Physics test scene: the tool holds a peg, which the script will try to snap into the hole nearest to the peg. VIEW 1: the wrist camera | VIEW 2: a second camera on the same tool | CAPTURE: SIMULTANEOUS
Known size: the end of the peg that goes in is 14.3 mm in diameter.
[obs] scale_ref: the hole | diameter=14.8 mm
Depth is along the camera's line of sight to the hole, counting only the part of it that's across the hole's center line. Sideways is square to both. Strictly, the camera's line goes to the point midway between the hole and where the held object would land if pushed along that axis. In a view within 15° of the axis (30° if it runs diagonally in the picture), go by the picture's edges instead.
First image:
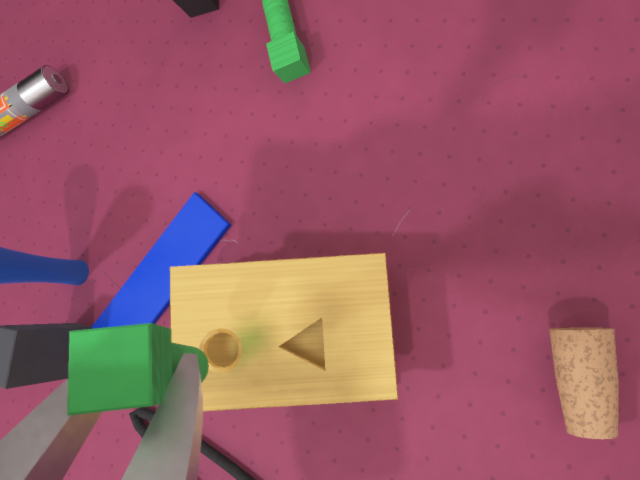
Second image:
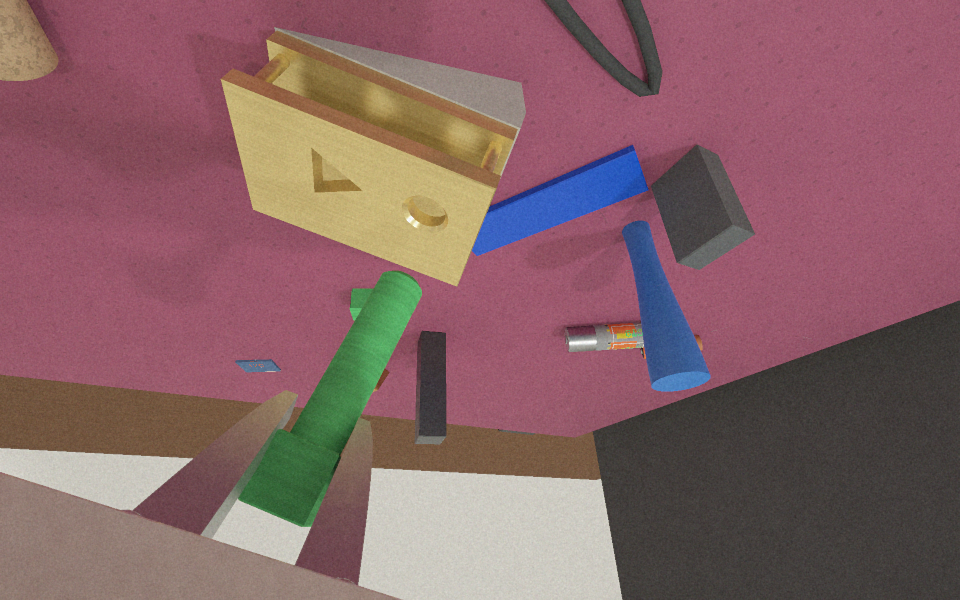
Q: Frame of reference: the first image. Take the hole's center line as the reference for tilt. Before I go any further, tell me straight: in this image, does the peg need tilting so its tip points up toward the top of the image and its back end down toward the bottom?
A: Yes

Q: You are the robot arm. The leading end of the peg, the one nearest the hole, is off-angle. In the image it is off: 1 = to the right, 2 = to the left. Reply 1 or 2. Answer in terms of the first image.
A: 2

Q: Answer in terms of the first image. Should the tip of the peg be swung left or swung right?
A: It should be swung right.

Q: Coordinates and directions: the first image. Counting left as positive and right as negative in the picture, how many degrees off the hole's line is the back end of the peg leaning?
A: -4°

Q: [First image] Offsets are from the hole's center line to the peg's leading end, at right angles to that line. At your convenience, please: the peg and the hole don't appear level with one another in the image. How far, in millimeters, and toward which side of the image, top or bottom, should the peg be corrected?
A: Toward the top, 4 mm

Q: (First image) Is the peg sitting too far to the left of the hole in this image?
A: Yes

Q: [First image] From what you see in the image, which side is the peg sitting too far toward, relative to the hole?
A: The left

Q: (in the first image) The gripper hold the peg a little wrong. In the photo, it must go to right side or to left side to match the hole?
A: Right side
